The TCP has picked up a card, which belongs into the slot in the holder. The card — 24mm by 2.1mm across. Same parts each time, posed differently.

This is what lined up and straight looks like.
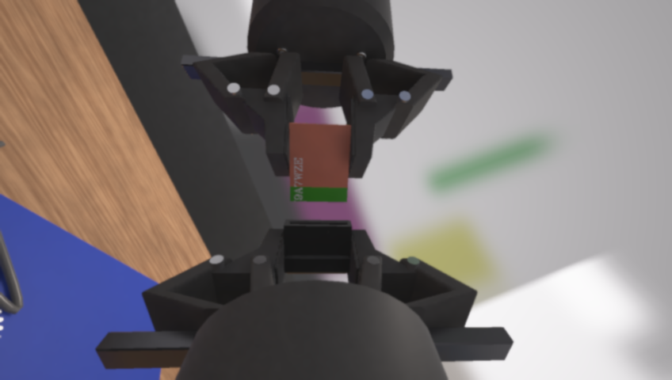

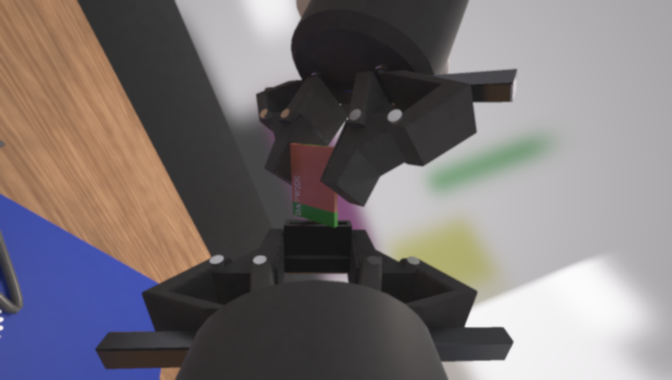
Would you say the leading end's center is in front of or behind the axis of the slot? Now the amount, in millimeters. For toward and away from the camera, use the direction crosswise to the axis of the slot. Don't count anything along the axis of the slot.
In front, 1 mm
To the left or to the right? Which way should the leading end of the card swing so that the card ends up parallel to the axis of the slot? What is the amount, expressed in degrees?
Left, 2 degrees
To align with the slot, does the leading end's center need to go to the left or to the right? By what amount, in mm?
Right, 2 mm
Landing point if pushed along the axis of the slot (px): (313, 223)
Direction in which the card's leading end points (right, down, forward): [0.00, 0.97, 0.26]

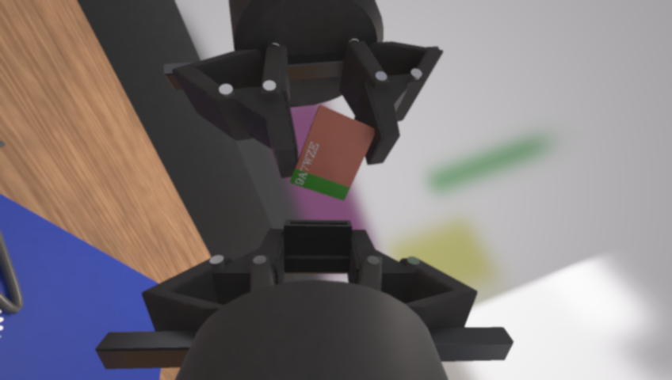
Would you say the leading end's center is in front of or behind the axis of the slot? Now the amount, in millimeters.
In front, 3 mm
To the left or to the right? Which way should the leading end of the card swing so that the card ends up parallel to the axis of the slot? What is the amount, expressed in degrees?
Right, 21 degrees
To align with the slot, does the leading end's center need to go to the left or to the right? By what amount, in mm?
Right, 1 mm
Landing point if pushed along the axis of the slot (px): (316, 225)
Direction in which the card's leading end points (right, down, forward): [-0.39, 0.88, 0.27]

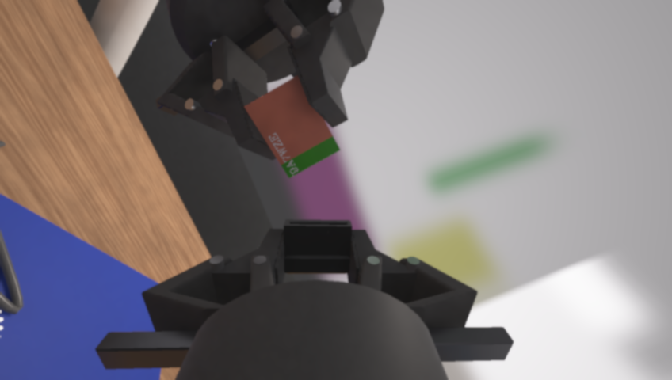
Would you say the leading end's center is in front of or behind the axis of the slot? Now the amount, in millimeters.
Behind, 1 mm
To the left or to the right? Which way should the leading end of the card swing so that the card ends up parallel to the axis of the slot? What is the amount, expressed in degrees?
Left, 31 degrees
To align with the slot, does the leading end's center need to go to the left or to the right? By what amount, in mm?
Right, 2 mm
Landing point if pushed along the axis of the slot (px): (313, 222)
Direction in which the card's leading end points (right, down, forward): [0.47, 0.83, 0.31]

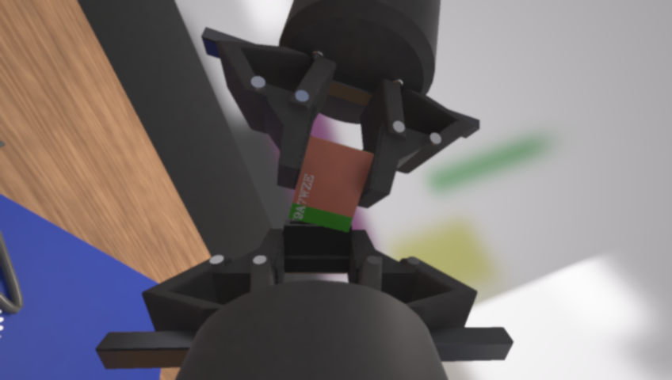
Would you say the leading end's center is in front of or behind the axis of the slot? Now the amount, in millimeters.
In front, 11 mm
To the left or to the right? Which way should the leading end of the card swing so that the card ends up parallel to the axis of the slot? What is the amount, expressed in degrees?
Right, 14 degrees
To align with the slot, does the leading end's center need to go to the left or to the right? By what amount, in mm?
0 mm
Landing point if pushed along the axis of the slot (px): (318, 233)
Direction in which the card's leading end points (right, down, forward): [-0.28, 0.93, 0.24]

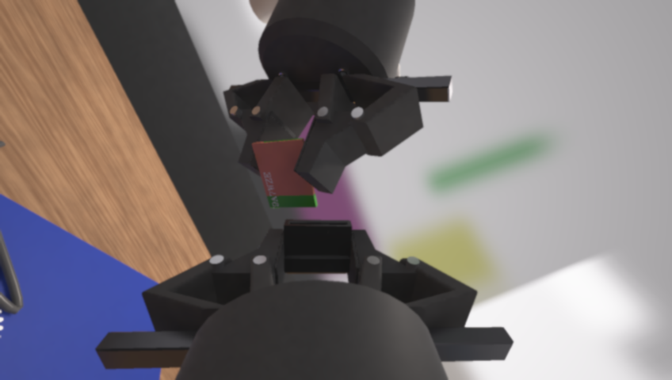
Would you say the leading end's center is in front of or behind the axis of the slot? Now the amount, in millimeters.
Behind, 13 mm
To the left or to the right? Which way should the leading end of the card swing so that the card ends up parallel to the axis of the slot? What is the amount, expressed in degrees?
Left, 12 degrees
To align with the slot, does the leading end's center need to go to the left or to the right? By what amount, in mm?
Right, 11 mm
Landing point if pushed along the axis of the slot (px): (293, 212)
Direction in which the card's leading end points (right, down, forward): [0.15, 0.90, 0.41]

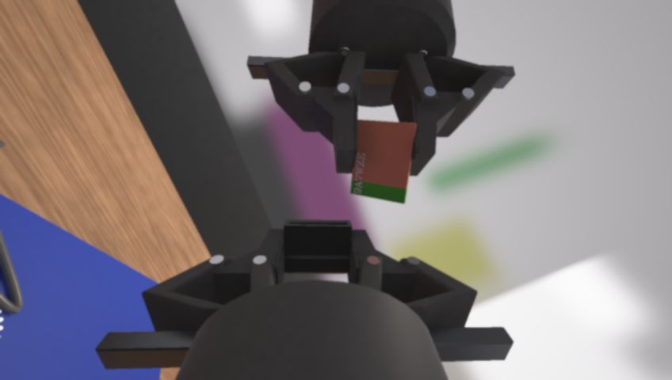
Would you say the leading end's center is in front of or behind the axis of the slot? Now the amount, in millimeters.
Behind, 3 mm
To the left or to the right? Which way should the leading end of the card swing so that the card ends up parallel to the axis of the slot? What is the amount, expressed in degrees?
Right, 2 degrees
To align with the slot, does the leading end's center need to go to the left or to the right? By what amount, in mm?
Left, 25 mm
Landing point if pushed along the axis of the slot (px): (374, 223)
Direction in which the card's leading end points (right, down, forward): [-0.07, 0.97, 0.25]

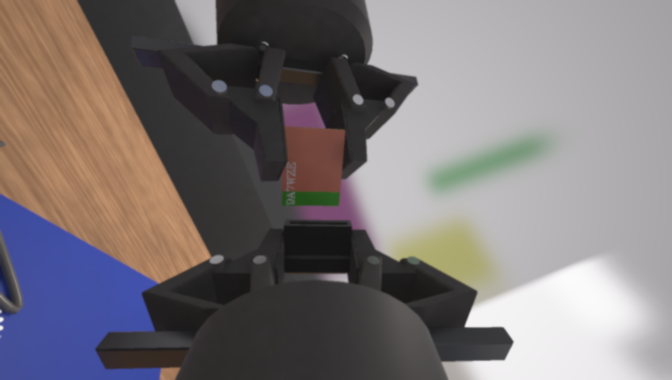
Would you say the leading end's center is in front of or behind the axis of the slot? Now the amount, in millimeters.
In front, 1 mm
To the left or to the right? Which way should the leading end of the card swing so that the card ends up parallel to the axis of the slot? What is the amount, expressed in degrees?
Right, 2 degrees
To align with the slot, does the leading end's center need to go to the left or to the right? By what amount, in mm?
Right, 3 mm
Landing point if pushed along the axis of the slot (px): (310, 223)
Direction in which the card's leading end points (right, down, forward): [-0.07, 0.95, 0.30]
